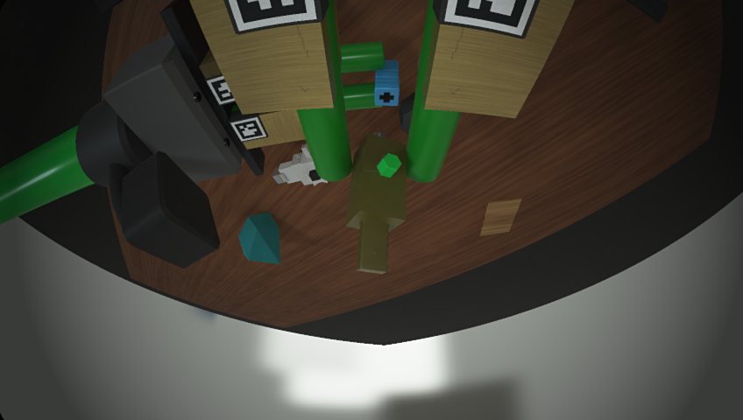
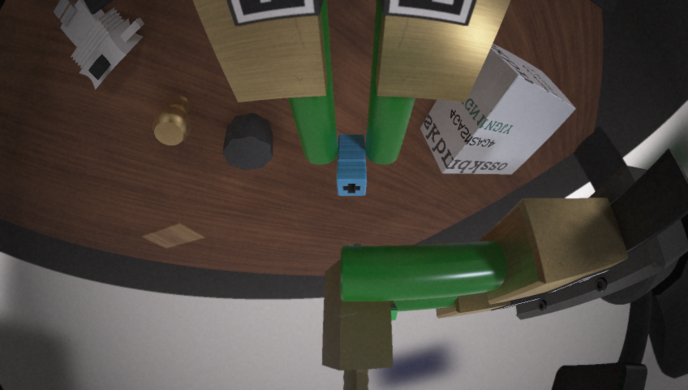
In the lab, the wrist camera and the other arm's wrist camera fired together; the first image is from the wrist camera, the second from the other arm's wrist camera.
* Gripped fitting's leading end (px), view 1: [380, 134]
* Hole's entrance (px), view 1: [386, 97]
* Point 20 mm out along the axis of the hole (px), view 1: [386, 130]
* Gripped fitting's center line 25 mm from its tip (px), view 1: [376, 191]
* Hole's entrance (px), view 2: [351, 188]
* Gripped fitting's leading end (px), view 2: [355, 246]
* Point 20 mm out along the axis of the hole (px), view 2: [351, 239]
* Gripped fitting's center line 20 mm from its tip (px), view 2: [355, 309]
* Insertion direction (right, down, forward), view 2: [0.00, -0.85, 0.53]
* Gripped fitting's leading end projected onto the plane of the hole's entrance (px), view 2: [354, 184]
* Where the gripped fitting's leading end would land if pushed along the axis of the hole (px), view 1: [380, 95]
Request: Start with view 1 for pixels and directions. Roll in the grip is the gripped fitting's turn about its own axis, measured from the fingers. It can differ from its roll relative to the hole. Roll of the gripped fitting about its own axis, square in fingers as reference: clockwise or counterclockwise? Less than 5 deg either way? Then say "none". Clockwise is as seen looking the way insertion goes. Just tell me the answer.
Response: Clockwise
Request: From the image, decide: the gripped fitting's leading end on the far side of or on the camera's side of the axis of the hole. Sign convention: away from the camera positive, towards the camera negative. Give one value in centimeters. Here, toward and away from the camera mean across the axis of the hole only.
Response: -0.1
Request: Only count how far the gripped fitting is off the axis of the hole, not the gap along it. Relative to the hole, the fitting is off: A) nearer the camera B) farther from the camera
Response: A
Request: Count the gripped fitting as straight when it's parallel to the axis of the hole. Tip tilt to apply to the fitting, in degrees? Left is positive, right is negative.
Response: +2°
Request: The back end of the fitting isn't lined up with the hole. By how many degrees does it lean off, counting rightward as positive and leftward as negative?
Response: -2°
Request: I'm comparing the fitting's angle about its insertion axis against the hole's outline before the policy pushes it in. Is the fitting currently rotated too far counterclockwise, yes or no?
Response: No.
